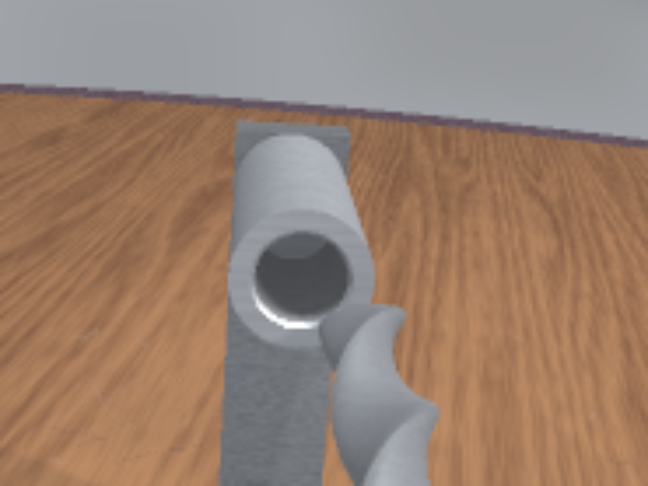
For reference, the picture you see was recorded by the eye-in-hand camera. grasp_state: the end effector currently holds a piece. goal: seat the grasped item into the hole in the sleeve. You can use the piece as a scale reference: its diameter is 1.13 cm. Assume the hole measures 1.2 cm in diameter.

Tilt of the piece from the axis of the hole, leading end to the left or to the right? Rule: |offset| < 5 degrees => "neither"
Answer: neither

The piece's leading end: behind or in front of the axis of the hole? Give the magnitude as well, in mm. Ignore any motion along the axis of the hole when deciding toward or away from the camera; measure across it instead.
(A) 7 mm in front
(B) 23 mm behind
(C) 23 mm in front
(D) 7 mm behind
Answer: D

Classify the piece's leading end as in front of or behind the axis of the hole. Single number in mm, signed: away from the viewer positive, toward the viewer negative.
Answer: +7

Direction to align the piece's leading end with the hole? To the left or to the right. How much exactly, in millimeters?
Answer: Left, 7 mm

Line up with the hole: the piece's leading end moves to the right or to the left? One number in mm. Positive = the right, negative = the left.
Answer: -7
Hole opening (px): (301, 280)
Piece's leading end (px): (362, 322)
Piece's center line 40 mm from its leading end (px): (398, 471)
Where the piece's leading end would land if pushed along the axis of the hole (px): (360, 318)
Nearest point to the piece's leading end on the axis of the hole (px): (302, 284)
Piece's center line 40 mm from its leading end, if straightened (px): (398, 471)
